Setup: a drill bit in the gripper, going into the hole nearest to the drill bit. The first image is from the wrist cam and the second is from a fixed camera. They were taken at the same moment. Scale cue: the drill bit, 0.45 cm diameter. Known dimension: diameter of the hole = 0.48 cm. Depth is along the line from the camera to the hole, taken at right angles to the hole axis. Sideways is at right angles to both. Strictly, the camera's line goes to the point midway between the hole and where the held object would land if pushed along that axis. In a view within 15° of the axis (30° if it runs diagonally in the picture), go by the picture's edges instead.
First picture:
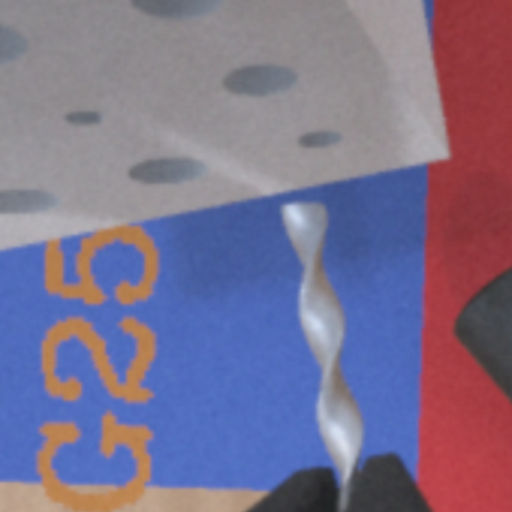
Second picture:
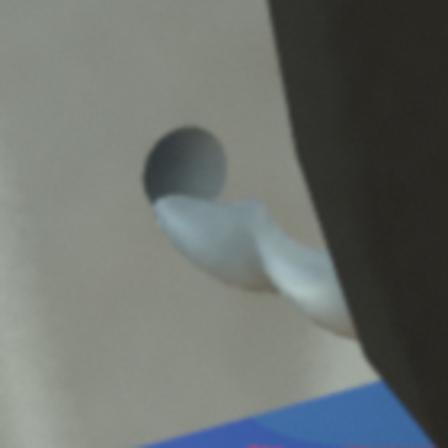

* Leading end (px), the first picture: [303, 206]
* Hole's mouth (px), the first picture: [320, 139]
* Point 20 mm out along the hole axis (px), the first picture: [353, 325]
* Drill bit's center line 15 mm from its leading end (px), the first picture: [327, 345]
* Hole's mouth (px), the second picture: [185, 172]
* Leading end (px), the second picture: [190, 218]
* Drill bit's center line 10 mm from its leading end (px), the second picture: [287, 260]
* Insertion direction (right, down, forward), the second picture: [-0.56, -0.18, 0.81]
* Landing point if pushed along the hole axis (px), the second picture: [131, 190]
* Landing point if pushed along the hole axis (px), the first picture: [292, 146]
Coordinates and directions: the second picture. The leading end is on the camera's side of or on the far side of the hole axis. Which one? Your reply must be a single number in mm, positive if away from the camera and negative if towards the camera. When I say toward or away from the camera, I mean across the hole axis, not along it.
-2.4
